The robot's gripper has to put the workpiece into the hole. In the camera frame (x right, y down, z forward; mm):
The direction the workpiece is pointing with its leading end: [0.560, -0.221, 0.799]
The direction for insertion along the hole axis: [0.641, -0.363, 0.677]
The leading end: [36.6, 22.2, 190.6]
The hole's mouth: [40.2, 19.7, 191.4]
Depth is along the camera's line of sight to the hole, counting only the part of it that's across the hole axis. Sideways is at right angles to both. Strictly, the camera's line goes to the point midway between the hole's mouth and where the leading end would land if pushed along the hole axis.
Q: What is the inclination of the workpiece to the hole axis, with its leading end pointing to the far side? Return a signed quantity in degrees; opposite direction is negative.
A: 12
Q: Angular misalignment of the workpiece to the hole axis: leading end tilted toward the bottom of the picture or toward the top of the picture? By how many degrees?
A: 2° down
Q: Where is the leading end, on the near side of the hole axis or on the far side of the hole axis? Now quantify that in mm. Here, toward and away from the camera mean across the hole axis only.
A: 2.3 mm to the far side
